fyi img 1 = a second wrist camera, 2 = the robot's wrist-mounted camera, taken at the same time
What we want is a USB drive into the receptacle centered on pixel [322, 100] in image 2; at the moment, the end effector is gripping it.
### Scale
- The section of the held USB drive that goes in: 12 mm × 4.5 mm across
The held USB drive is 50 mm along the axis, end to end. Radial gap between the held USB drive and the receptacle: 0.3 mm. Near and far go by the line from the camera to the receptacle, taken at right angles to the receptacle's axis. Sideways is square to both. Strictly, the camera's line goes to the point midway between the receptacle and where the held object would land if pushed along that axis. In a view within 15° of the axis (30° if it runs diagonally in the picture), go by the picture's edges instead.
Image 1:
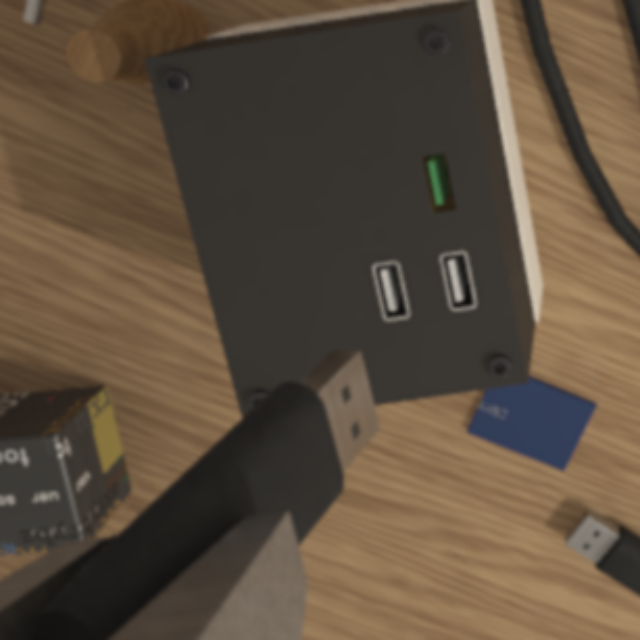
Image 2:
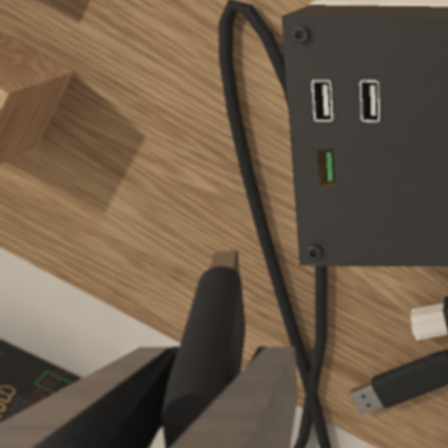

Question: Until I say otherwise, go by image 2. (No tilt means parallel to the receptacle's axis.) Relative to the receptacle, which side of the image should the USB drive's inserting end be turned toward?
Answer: Right

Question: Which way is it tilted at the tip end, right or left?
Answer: left

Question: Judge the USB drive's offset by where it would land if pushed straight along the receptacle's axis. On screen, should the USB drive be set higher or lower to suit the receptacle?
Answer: higher

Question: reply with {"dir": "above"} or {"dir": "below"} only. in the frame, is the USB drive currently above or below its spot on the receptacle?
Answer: {"dir": "below"}

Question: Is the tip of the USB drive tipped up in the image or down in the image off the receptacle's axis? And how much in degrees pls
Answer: down, 2.1 degrees

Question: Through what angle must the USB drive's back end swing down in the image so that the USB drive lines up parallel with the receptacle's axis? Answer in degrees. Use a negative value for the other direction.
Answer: 2.1
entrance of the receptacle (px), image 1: (458, 281)
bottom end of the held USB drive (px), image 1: (356, 389)
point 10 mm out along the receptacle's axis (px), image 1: (452, 298)
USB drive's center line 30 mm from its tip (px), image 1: (221, 535)
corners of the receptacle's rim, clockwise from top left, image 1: (441, 256), (464, 252), (475, 305), (452, 309)
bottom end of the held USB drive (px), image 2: (228, 278)
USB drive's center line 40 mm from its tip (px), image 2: (203, 400)
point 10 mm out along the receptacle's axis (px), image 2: (314, 108)
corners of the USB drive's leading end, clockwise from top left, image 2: (213, 251), (238, 249), (242, 303), (218, 306)
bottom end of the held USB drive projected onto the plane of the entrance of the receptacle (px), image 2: (325, 149)
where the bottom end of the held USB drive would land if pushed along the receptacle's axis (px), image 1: (443, 211)

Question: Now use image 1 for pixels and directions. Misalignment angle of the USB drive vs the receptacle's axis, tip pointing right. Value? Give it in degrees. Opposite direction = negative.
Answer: 12.2

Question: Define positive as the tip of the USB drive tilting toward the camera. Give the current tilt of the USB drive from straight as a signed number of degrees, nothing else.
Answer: 10.6

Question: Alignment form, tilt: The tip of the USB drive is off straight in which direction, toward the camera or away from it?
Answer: The tip is off straight by 10.6° toward the camera.
